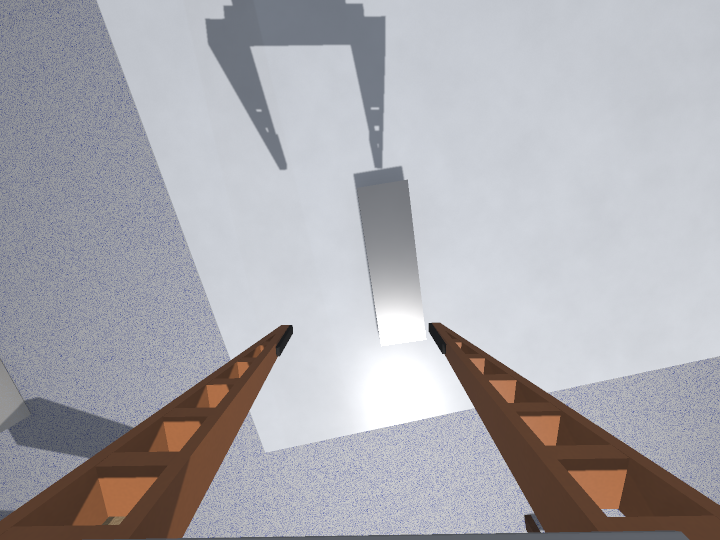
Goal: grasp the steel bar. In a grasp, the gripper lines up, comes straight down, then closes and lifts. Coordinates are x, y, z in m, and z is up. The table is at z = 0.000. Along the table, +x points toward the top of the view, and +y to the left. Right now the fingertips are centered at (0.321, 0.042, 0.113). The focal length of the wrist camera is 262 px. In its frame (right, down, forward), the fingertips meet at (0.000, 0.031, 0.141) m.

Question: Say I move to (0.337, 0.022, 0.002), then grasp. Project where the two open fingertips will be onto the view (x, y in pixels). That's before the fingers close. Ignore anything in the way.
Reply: (342, 264) and (419, 263)

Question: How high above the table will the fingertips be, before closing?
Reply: 0.002 m

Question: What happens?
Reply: It's held firmly, and lifts cleanly.

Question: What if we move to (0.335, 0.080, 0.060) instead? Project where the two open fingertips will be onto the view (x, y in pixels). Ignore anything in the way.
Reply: (256, 280) and (357, 278)

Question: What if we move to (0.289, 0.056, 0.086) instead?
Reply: (283, 357) and (393, 355)

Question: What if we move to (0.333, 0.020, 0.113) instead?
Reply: (332, 307) and (470, 305)

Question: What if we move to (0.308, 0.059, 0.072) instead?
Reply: (284, 321) and (388, 319)

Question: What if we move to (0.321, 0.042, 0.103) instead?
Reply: (297, 321) and (423, 319)

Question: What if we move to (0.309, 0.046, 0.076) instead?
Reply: (301, 322) and (407, 320)

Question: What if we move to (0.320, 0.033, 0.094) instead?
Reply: (314, 317) and (433, 315)

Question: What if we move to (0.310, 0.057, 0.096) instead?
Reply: (276, 333) and (395, 331)
